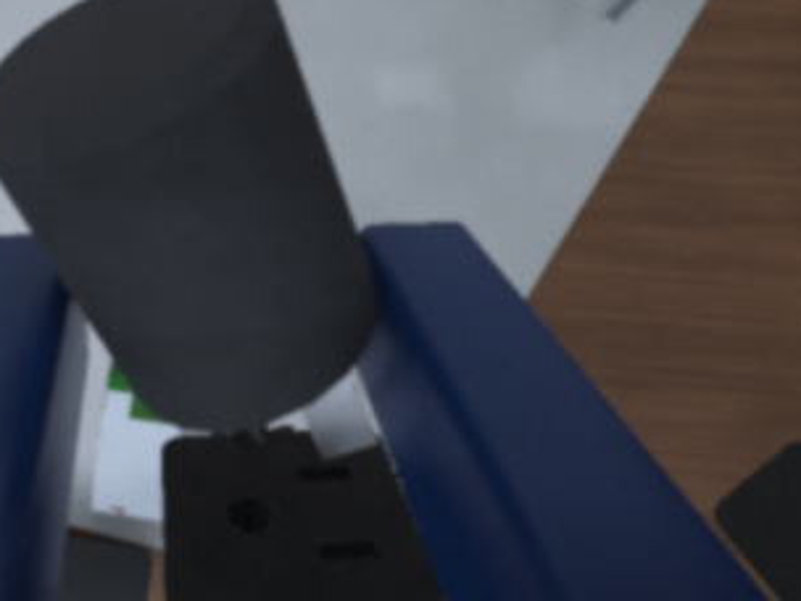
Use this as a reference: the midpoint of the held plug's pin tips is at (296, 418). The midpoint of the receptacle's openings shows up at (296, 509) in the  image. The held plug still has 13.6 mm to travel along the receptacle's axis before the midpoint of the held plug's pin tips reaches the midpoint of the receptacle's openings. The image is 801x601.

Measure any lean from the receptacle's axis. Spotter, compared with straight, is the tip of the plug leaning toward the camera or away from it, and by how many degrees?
Away from the camera, 13°
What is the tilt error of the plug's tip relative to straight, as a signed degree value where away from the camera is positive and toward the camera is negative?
+13°
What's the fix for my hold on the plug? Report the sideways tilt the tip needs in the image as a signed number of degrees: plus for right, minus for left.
-19°
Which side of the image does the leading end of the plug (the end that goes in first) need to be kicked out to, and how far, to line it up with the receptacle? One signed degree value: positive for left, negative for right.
19°
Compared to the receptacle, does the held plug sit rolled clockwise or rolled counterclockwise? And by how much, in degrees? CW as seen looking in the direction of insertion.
1° clockwise
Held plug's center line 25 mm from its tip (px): (224, 268)
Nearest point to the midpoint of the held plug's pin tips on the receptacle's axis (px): (301, 423)
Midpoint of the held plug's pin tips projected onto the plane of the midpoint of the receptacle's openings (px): (292, 504)
